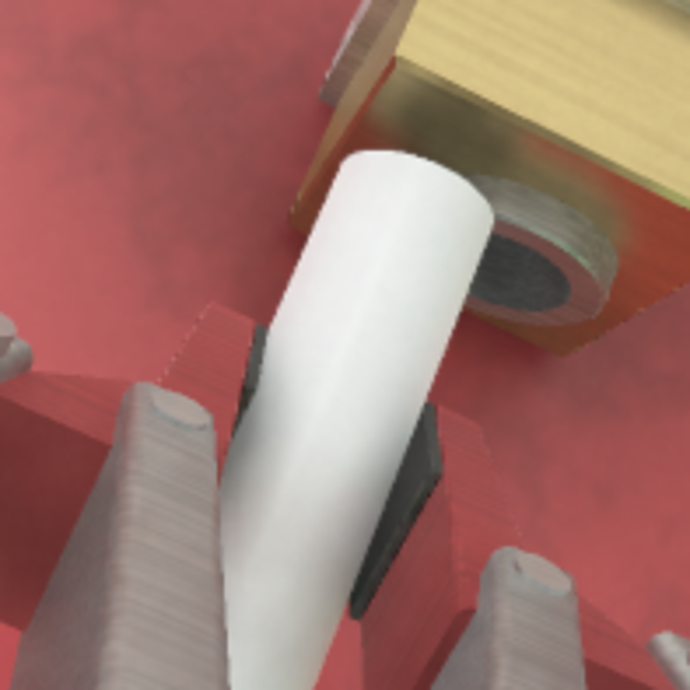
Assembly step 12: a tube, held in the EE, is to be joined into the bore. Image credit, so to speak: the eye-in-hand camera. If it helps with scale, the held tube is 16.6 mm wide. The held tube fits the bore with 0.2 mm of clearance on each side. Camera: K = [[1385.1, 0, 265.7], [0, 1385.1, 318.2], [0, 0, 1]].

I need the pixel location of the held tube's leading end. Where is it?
[415, 197]
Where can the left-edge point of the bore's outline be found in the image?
[420, 242]
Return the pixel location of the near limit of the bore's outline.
[510, 238]
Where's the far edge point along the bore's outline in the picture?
[480, 299]
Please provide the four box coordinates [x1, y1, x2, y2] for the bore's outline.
[419, 227, 571, 310]
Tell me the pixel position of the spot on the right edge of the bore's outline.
[569, 299]
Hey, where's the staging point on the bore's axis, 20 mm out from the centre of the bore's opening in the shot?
[431, 436]
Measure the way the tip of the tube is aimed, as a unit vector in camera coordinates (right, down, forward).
[0.38, -0.86, 0.34]
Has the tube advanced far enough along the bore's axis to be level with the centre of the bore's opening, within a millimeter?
Yes
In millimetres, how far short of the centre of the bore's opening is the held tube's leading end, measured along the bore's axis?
0.2 mm
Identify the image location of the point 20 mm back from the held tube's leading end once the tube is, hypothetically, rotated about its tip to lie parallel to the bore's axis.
[344, 369]
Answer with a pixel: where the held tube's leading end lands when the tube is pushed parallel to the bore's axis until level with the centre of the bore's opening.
[416, 196]
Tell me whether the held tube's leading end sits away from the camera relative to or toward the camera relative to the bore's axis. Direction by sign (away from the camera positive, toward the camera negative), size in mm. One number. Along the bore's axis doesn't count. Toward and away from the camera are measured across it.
-9.8
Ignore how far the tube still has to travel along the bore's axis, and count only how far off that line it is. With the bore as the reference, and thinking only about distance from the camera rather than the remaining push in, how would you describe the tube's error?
Closer to the camera than the target
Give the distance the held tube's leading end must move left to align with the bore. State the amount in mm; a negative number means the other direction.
-10.4
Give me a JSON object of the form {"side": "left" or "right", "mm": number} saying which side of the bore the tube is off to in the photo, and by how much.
{"side": "left", "mm": 10.4}
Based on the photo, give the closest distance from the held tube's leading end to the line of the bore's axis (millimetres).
14.3
